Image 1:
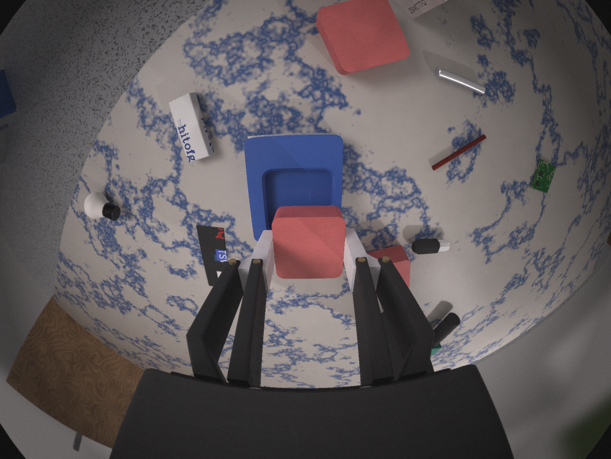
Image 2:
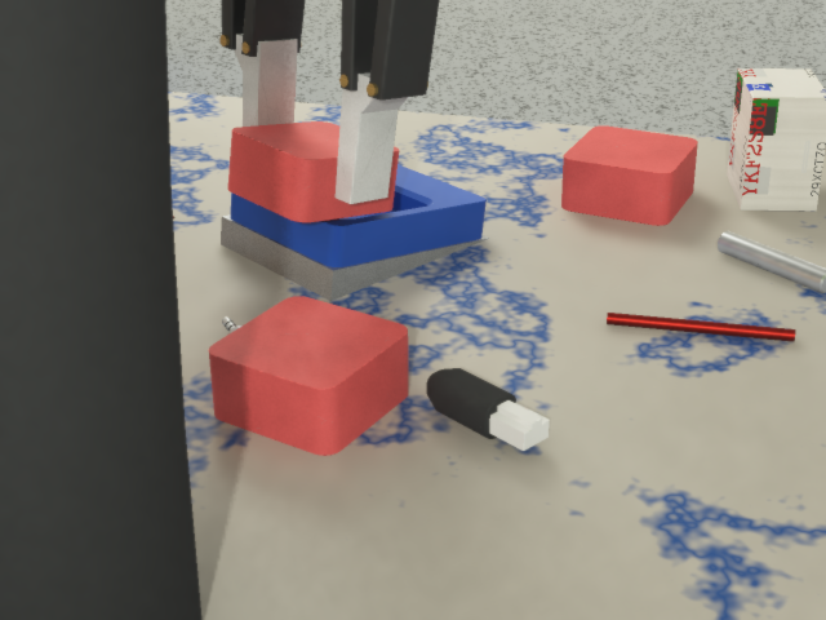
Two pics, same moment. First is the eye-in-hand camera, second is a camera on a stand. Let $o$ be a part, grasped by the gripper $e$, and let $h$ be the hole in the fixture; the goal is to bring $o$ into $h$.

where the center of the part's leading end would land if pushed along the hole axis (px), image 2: [309, 206]
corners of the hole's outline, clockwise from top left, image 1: [263, 171], [332, 170], [331, 232], [269, 233]
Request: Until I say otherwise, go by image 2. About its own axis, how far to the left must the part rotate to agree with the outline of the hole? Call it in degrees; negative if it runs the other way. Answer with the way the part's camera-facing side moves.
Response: 0
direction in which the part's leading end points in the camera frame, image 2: [-0.12, 0.93, 0.34]
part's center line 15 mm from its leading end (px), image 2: [313, 162]
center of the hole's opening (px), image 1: [299, 203]
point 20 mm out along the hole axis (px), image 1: [298, 212]
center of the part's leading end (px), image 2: [310, 199]
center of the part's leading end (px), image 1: [308, 235]
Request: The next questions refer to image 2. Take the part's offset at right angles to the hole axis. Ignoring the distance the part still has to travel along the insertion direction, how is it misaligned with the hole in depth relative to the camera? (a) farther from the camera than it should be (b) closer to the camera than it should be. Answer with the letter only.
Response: b
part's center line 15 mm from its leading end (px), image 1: [308, 244]
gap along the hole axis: 3.0 mm
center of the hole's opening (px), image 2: [348, 193]
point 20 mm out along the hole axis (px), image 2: [352, 146]
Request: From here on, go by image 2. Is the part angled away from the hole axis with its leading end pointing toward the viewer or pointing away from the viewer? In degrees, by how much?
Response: 1° toward
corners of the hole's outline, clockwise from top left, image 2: [261, 184], [355, 170], [435, 202], [340, 219]
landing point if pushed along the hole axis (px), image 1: [308, 233]
